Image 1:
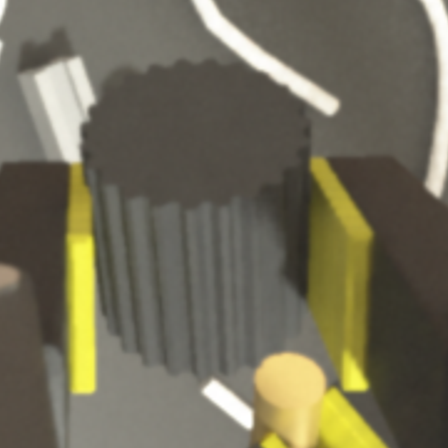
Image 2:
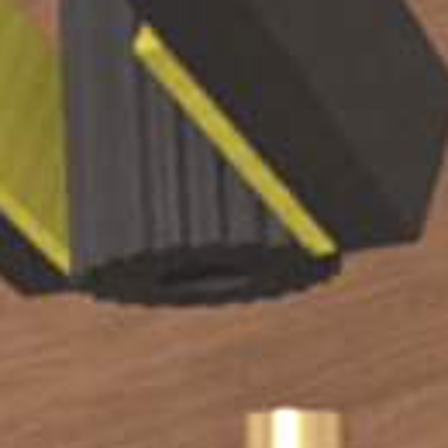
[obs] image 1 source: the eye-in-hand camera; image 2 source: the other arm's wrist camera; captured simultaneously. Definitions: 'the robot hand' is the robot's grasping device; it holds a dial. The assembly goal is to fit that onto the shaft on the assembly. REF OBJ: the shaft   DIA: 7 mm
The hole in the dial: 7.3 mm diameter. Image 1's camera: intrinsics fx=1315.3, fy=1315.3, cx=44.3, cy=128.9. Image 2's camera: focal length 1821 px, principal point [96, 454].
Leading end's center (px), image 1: [203, 297]
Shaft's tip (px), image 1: [290, 380]
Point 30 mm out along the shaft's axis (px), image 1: [315, 161]
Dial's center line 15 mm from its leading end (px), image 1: [196, 183]
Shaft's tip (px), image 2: [294, 416]
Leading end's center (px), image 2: [206, 277]
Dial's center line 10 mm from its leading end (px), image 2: [198, 145]
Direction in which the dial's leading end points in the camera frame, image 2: [0.04, 0.99, -0.15]
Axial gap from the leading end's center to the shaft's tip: 11.0 mm
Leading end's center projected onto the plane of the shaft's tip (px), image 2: [206, 427]
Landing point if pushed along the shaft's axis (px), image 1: [200, 370]

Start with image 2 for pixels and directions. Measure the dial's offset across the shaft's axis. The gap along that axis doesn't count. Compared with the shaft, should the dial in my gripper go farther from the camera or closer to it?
It should go closer to the camera.

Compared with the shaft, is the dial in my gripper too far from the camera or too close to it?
It's too far from the camera.
